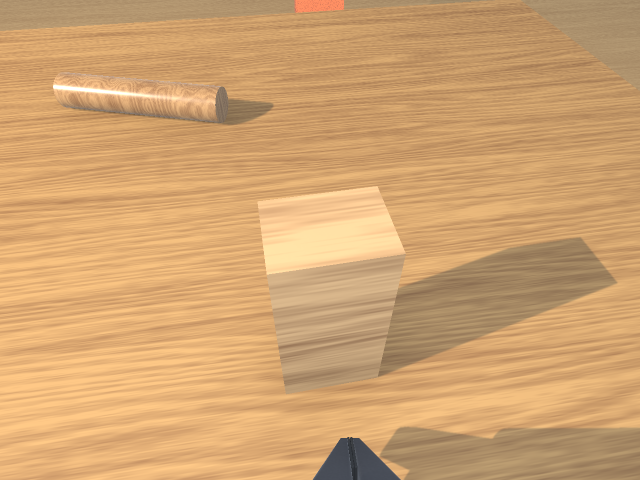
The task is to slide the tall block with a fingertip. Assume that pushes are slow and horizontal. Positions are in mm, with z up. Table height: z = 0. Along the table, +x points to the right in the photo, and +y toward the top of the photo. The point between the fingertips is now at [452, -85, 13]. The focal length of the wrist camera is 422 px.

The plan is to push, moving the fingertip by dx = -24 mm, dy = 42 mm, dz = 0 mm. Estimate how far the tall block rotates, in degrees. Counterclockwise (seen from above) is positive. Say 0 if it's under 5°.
-42

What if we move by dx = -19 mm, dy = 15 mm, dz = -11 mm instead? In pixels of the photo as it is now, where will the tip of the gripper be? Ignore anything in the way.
[298, 416]

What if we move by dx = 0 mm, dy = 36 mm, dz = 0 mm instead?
[345, 354]
